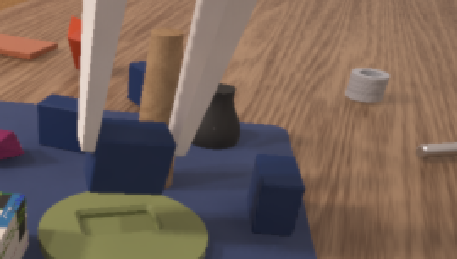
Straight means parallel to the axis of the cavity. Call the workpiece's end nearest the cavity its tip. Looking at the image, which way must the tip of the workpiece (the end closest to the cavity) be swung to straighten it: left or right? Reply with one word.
right
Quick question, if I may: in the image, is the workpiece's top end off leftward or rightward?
It is off 8° rightward.
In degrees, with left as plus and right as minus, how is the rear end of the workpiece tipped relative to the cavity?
-8°
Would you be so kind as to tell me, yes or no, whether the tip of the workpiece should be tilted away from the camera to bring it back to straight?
No
